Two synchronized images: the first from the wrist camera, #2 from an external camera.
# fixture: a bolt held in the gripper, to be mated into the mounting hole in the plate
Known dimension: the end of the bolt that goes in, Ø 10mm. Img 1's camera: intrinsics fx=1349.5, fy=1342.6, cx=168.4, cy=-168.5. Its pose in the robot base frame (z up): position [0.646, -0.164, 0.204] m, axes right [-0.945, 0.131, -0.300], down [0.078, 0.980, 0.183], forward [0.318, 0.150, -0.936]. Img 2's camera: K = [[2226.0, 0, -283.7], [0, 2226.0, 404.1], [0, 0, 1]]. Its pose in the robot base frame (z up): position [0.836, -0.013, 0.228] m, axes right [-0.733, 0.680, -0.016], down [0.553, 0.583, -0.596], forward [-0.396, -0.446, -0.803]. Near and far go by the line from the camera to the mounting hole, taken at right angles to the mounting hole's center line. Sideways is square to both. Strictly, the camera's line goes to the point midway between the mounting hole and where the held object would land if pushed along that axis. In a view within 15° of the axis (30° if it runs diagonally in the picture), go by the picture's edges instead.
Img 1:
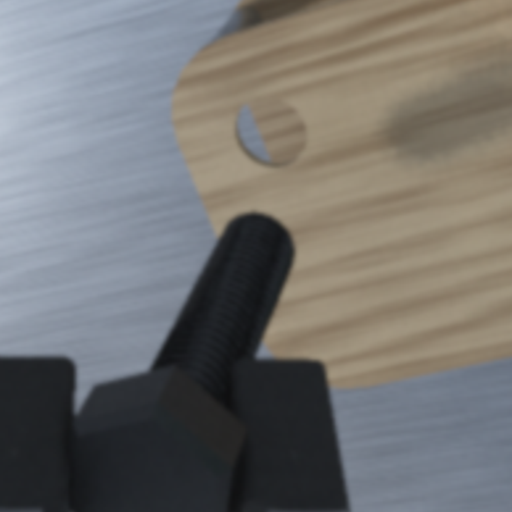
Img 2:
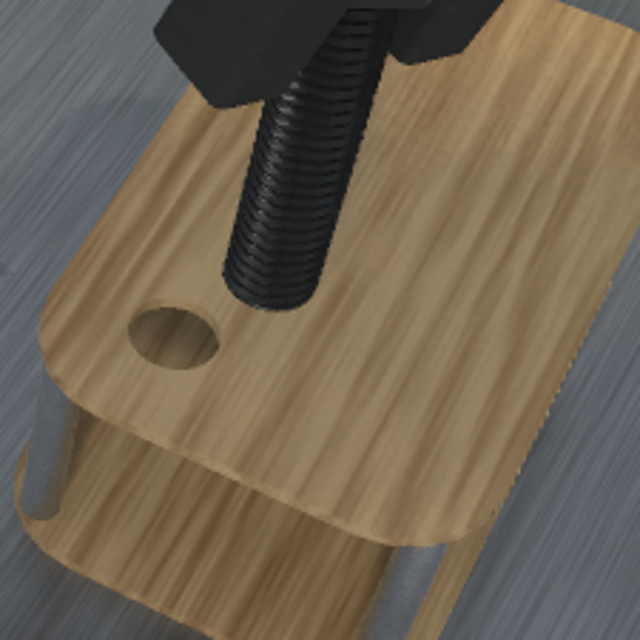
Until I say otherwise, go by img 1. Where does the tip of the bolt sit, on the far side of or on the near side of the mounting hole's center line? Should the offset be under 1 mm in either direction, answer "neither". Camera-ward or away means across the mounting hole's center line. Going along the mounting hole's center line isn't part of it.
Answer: far side
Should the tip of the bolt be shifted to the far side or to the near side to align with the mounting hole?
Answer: near side
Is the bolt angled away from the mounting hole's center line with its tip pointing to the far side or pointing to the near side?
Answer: far side
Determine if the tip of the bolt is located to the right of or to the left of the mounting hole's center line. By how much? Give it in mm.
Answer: 6 mm right
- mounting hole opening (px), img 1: [270, 132]
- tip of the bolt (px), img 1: [258, 246]
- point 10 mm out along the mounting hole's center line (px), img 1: [253, 162]
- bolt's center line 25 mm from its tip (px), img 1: [211, 347]
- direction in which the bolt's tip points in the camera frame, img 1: [0.27, -0.16, 0.95]
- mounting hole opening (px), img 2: [174, 333]
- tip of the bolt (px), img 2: [269, 279]
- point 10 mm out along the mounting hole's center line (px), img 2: [188, 275]
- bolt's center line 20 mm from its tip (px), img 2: [307, 141]
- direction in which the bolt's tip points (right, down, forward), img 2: [0.01, 0.63, 0.78]
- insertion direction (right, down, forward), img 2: [0.02, 0.60, 0.80]
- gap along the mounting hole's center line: 16 mm
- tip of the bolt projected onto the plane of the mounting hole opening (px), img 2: [242, 372]
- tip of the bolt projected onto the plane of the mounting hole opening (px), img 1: [286, 192]
